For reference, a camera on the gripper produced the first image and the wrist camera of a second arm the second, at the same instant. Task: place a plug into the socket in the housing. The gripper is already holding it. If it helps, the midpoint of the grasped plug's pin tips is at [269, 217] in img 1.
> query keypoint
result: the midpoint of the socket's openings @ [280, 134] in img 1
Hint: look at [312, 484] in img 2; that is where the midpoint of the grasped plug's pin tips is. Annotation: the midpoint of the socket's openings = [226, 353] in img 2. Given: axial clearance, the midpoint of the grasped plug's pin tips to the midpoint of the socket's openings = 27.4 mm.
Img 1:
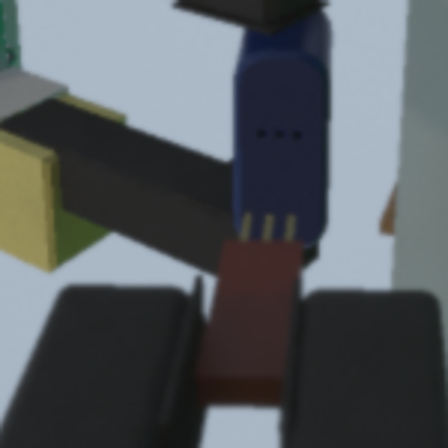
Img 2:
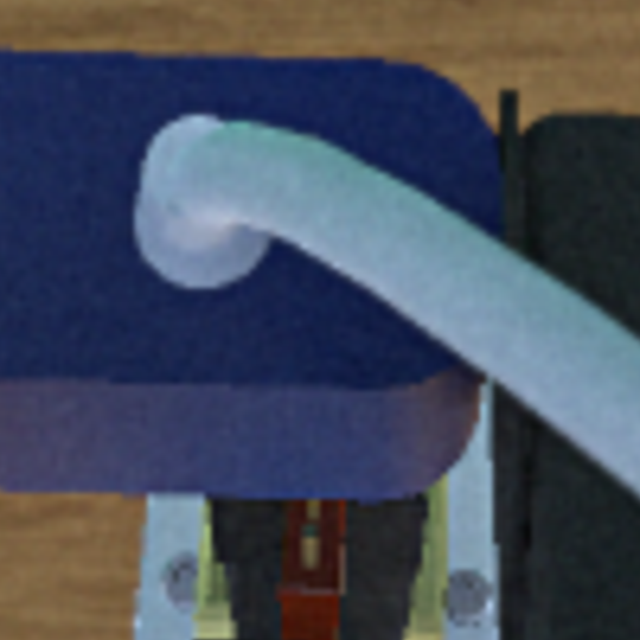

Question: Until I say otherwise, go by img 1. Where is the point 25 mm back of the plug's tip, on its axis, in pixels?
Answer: [247, 364]
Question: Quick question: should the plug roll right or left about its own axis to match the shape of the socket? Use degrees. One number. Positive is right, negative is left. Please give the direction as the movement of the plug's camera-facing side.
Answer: 1
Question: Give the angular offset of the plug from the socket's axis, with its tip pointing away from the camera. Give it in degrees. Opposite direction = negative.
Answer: -1
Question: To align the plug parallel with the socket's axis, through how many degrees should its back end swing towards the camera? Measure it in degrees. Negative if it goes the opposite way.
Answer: 1
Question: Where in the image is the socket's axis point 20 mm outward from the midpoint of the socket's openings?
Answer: [271, 211]
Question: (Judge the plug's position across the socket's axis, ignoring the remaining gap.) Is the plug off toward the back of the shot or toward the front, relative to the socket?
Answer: Toward the front
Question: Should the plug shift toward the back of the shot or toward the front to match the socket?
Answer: Toward the back
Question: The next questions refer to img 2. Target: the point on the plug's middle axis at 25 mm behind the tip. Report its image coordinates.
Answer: [314, 583]
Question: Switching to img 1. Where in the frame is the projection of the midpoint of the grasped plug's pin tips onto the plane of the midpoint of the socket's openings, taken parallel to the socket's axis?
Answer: [282, 110]
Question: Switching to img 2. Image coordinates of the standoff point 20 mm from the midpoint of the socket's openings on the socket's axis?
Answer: [242, 455]
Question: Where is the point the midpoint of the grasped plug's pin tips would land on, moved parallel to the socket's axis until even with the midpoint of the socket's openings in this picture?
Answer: [304, 350]
